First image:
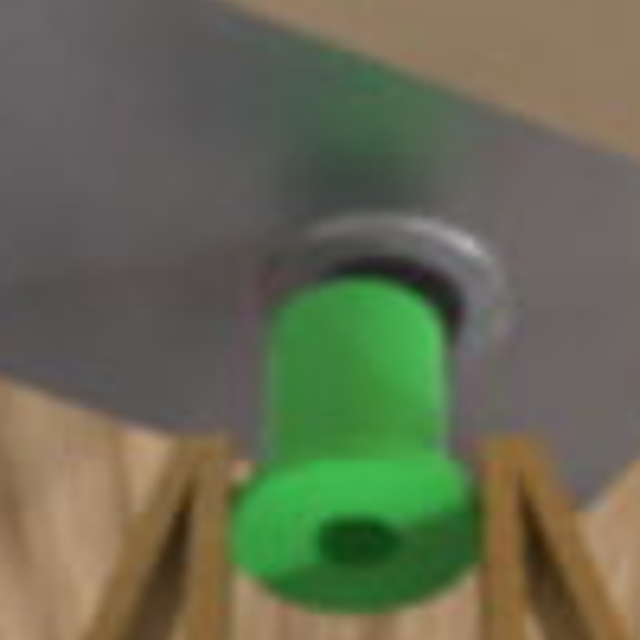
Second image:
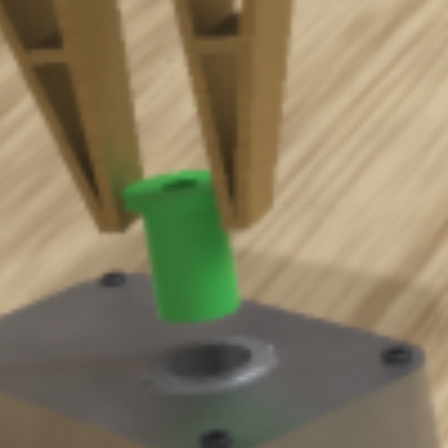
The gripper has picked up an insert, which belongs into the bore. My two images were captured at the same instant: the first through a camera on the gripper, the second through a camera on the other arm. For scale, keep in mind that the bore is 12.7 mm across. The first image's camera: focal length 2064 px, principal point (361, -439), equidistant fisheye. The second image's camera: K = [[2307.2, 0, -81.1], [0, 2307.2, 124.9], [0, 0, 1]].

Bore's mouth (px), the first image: (381, 313)
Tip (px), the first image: (355, 342)
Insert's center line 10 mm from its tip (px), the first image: (356, 443)
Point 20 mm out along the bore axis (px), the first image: (383, 522)
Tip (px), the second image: (198, 309)
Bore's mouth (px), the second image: (207, 360)
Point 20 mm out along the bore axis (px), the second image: (184, 230)
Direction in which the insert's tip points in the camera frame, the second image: [0.17, 0.97, 0.20]
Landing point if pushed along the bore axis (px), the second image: (206, 350)
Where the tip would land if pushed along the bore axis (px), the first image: (356, 278)

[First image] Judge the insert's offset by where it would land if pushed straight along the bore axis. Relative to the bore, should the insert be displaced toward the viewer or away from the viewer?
Away from the viewer

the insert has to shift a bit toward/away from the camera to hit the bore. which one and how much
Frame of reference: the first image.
away, 3.8 mm

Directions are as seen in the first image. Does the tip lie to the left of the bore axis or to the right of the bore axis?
Left
